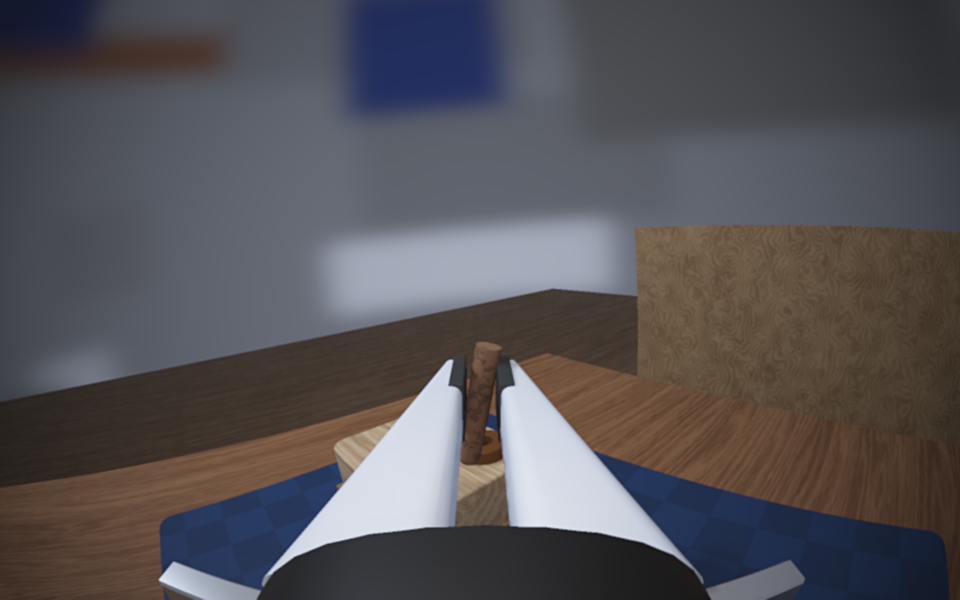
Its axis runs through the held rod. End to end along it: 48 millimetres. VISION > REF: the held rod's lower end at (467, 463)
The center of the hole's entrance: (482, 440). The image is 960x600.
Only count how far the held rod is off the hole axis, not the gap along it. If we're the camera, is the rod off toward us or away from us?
toward us
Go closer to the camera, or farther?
Farther.
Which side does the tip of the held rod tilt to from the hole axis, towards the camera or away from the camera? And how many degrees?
away, 2°
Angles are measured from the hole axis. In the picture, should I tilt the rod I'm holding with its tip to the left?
No
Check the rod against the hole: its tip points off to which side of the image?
Left
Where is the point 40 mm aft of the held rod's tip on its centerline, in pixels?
(484, 368)
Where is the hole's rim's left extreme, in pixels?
(472, 441)
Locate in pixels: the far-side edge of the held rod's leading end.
(467, 460)
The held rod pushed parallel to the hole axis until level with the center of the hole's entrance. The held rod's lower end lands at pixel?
(468, 472)
